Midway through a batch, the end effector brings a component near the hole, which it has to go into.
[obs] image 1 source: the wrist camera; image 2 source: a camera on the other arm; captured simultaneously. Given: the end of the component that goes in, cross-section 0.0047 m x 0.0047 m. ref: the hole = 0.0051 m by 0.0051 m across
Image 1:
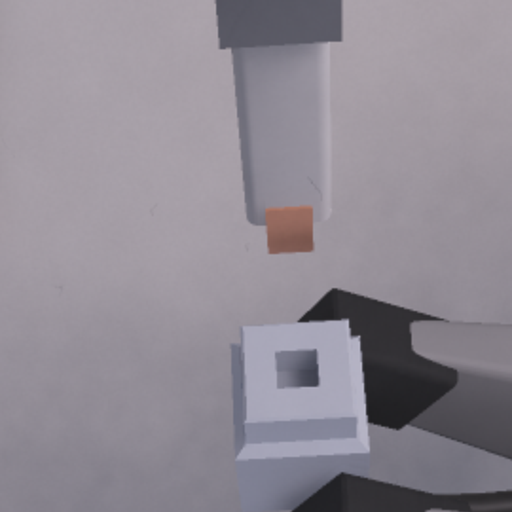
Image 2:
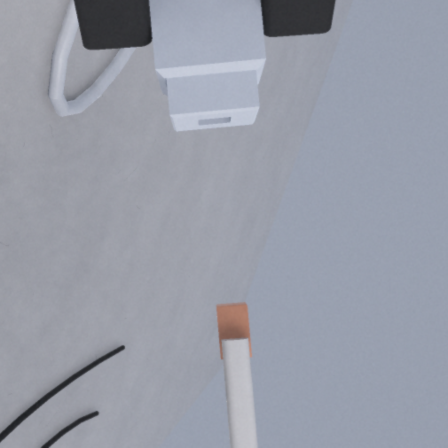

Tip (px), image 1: [289, 235]
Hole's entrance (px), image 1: [297, 368]
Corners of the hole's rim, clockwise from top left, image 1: [274, 351], [317, 349], [319, 386], [277, 388]
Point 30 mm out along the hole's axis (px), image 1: [290, 229]
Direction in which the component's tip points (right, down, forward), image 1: [0.06, 0.55, 0.83]
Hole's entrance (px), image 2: [214, 121]
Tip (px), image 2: [231, 304]
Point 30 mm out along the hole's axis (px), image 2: [232, 311]
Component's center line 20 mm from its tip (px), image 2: [242, 435]
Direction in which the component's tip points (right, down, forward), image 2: [-0.08, -0.99, 0.08]
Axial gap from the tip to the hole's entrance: 28.9 mm
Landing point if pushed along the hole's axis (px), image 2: [214, 121]
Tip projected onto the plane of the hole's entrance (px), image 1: [296, 368]

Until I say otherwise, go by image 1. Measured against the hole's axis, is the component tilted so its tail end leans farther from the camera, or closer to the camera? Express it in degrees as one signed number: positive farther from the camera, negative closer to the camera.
0

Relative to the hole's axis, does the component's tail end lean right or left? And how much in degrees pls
0°

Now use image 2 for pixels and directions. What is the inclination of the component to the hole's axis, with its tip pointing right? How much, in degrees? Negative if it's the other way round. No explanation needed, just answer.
0
